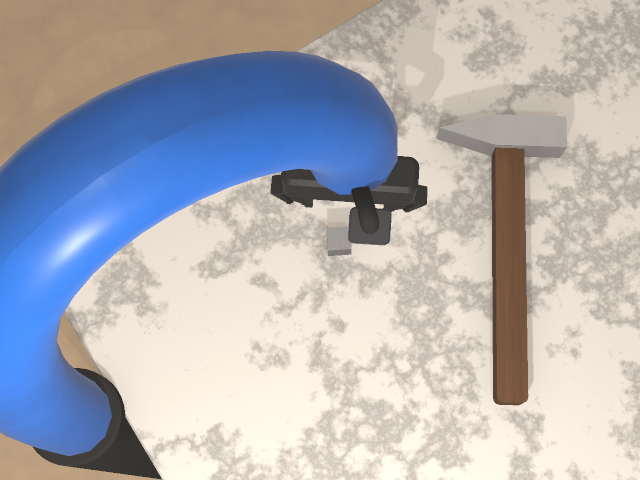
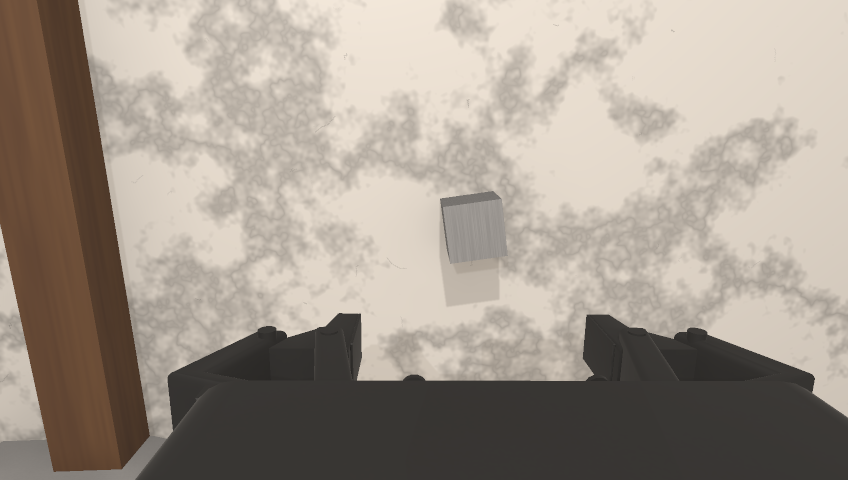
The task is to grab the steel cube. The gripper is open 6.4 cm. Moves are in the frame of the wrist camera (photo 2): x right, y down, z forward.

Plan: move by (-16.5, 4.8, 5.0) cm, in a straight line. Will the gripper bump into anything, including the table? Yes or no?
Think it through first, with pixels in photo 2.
Path of the gripper's tip: (473, 336) to (29, 436)
Height above the table: 7.9 cm to 3.8 cm
Nothing is in the way.
Answer: No
